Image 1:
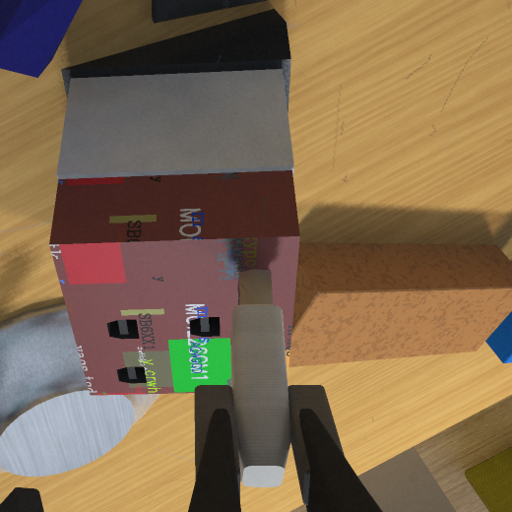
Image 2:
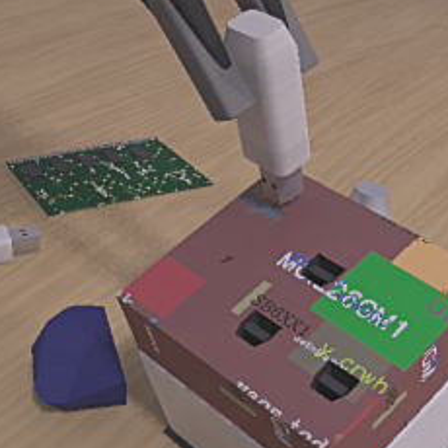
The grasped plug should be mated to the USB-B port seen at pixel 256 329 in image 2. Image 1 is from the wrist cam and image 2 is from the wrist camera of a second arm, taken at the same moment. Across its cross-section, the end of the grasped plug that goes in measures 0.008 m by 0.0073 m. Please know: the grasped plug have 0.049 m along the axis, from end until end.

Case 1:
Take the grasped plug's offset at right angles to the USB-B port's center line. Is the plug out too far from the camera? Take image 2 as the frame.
Yes
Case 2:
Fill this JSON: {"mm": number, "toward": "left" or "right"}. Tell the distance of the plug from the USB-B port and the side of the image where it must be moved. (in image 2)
{"mm": 12, "toward": "left"}
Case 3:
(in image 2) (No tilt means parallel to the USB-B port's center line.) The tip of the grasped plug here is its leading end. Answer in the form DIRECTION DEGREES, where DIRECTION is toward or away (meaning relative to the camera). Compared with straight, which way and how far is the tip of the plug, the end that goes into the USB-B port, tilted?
away 2
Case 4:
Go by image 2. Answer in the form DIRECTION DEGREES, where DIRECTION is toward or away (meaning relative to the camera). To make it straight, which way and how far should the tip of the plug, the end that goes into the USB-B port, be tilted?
toward 2
